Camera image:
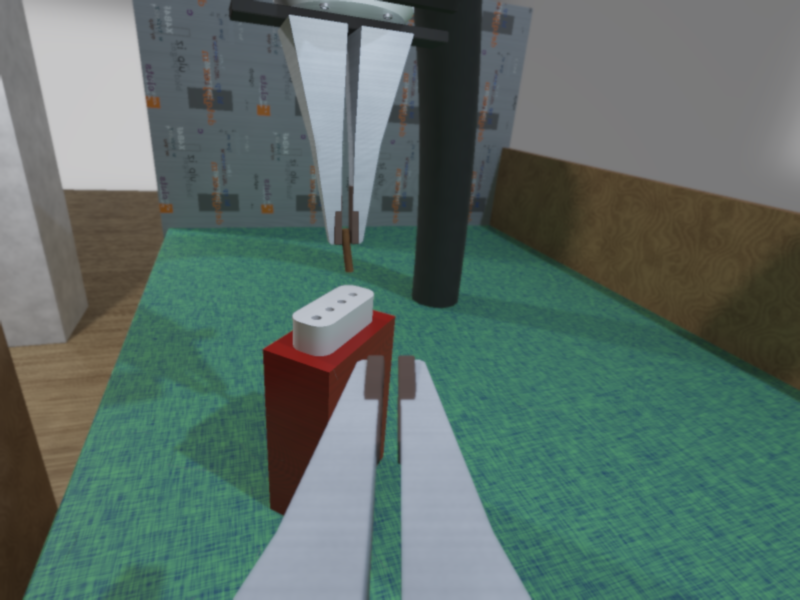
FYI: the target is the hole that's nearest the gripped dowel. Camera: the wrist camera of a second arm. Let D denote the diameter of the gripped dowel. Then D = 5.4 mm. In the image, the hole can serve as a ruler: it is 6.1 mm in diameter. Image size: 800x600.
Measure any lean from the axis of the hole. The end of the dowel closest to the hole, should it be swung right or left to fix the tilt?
It should be swung left.
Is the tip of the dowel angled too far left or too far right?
Too far right
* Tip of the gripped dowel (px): x=349, y=271
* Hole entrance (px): x=352, y=294
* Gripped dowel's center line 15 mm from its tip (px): x=346, y=249
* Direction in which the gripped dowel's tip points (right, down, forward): [0.08, 0.94, 0.34]
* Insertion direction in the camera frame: [-0.08, 0.91, 0.40]
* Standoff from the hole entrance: 15.1 mm
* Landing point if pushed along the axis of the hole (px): x=348, y=292
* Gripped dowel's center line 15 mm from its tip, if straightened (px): x=350, y=249
